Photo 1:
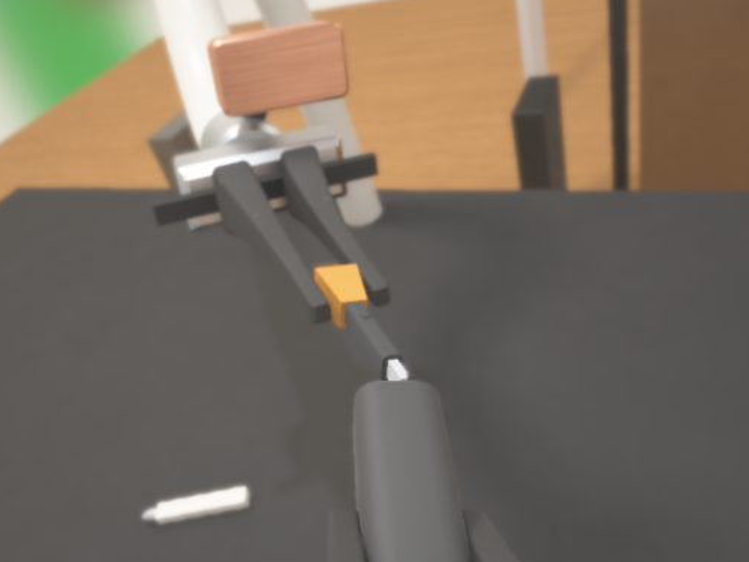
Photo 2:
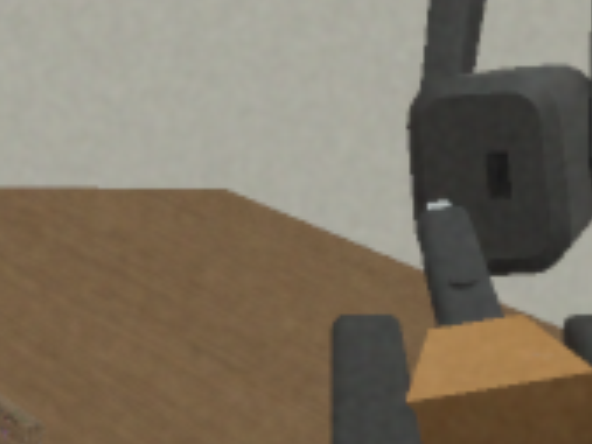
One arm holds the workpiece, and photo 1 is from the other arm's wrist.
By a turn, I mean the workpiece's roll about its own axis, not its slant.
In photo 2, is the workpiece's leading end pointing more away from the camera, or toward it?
Away
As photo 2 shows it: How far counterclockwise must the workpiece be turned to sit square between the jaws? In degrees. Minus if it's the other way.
-9
